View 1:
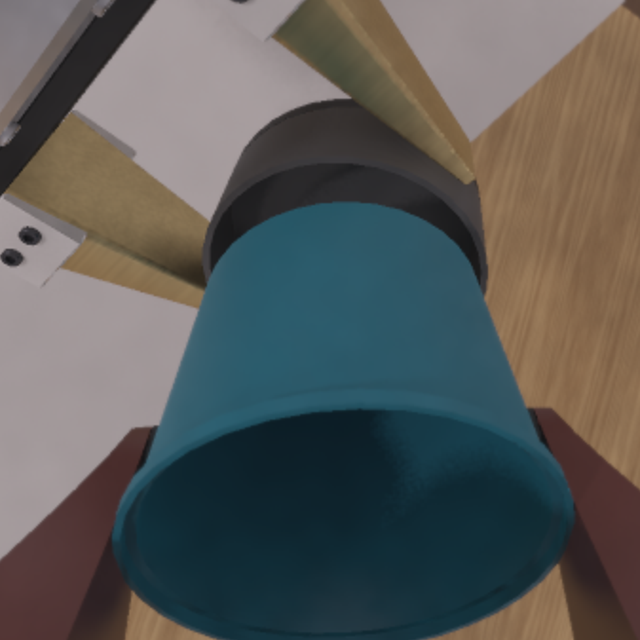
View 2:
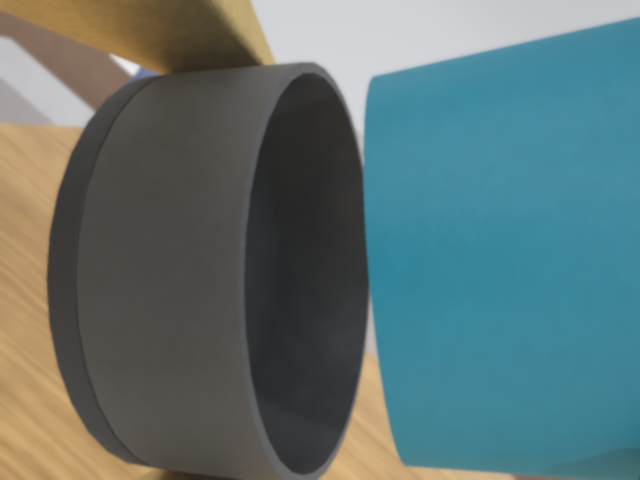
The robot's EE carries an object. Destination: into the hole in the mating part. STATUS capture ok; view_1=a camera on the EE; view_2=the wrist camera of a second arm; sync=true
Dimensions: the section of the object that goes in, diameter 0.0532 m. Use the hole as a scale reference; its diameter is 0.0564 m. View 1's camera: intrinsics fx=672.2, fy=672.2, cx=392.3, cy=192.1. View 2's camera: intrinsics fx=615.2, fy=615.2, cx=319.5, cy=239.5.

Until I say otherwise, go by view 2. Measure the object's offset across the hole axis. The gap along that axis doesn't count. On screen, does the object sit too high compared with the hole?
Yes

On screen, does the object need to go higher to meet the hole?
No

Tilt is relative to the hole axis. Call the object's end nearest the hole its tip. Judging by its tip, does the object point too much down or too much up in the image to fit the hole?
down

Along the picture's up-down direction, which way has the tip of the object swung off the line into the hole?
Downward

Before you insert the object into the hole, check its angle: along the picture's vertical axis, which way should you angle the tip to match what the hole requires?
Up

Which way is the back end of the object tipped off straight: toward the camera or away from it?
The back end is tipped away from the camera.

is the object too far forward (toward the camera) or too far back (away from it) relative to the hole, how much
too far back, 0.7 mm
